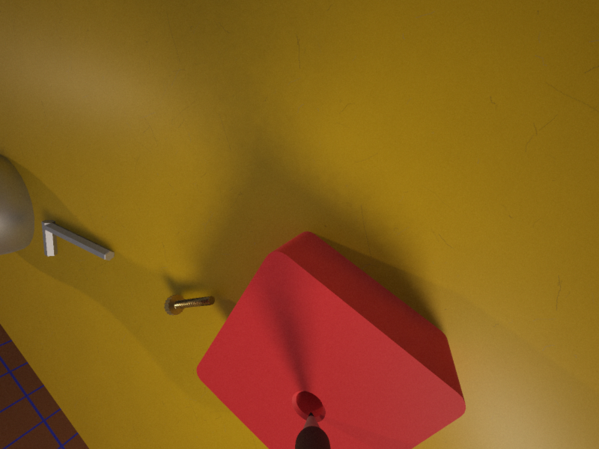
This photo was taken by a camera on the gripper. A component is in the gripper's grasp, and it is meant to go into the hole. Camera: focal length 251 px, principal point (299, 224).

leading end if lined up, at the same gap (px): (307, 407)
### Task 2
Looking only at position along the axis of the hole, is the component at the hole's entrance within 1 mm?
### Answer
yes
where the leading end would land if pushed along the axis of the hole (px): (311, 412)
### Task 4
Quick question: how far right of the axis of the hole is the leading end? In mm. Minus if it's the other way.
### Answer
2.3
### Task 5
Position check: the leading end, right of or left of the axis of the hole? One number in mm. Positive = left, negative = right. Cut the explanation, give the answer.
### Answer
-2.3
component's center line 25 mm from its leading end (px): (312, 447)
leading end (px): (310, 413)
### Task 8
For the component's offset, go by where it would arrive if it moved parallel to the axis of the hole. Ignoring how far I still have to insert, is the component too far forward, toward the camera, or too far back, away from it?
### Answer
It's too far back.
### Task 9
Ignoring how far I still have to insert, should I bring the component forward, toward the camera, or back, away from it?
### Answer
I should bring it forward.
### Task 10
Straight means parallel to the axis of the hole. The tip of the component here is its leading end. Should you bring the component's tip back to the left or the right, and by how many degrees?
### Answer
The right, 10°
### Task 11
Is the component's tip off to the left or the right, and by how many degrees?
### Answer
The left, 10°
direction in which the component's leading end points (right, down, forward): [0.02, 0.23, 0.97]
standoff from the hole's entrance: 0.5 mm
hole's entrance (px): (308, 406)
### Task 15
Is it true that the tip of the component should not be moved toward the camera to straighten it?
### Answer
No
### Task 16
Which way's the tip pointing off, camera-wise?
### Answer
Away from the camera.
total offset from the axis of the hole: 3.3 mm
